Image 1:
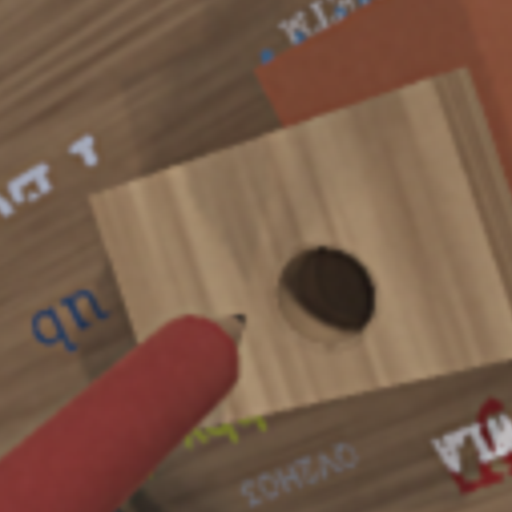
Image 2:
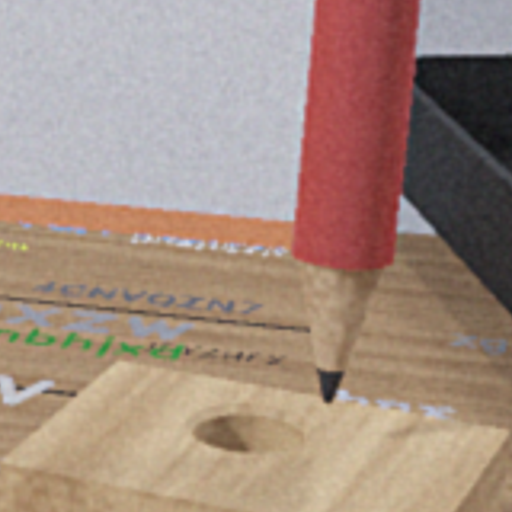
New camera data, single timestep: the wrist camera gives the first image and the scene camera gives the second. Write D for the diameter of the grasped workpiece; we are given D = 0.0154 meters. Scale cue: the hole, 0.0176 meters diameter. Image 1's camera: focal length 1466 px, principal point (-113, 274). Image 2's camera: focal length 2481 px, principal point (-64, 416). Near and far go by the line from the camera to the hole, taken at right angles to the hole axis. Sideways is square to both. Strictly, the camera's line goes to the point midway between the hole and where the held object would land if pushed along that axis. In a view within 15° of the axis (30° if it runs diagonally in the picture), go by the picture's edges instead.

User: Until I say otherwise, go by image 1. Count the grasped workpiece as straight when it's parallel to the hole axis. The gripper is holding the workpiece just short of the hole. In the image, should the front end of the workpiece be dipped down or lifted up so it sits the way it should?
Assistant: down
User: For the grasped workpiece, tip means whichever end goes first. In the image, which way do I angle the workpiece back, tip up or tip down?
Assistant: Tip down
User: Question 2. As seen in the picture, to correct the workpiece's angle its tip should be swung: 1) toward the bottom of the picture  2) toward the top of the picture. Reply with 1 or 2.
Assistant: 1
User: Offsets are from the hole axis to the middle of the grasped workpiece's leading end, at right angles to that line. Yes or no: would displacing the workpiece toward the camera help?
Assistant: Yes
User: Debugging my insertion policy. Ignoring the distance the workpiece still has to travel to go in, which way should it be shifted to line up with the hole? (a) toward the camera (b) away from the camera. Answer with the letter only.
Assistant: a
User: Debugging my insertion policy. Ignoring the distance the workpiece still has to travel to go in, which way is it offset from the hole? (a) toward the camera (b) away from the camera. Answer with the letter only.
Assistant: b
